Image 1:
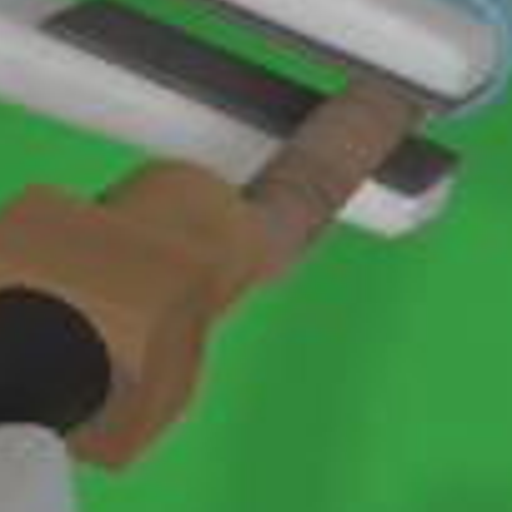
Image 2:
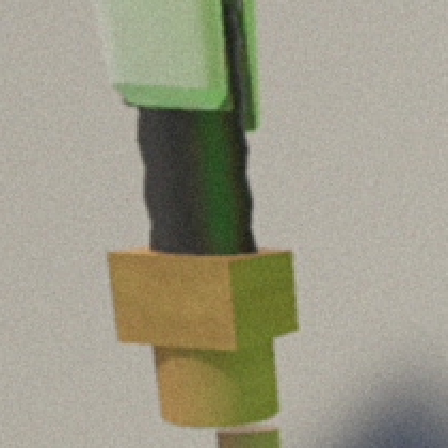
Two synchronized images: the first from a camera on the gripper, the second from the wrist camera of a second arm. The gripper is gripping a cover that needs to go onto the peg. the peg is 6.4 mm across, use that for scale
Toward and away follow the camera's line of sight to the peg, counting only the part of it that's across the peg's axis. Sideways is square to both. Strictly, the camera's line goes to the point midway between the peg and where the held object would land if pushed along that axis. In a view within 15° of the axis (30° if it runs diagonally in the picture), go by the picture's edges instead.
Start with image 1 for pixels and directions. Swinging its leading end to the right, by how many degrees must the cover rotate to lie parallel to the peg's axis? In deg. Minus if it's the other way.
-3

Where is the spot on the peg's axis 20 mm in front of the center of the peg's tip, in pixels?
(131, 372)

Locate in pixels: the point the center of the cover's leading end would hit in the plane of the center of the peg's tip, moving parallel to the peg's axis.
(198, 221)

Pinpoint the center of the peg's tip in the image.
(249, 244)

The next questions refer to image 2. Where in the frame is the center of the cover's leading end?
(221, 415)

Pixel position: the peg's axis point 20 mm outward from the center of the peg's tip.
(227, 256)

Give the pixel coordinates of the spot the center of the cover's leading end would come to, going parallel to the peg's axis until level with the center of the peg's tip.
(224, 434)

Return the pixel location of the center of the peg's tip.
(247, 428)

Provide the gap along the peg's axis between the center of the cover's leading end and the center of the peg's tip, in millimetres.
2 mm

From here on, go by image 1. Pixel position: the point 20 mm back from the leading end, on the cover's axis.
(20, 371)

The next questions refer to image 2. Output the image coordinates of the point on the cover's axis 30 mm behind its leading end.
(193, 140)

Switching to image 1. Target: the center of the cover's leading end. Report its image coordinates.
(185, 233)

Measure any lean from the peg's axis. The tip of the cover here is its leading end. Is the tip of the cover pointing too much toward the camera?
Yes

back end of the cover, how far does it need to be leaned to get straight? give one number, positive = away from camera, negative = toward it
-6°
